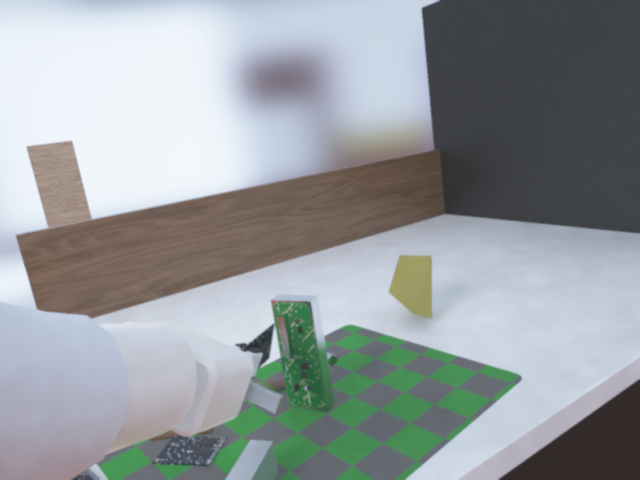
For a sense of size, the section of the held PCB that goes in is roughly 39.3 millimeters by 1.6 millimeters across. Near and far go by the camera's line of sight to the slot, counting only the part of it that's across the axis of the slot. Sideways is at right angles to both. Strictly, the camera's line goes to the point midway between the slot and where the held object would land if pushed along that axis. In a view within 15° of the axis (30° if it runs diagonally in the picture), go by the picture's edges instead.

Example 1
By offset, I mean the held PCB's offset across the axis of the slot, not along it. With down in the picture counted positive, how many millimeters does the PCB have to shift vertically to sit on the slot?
6.1 mm
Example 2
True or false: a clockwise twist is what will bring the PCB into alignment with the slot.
False
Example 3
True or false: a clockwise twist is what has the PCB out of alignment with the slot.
True
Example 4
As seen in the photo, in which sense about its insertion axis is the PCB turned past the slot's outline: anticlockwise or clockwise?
clockwise
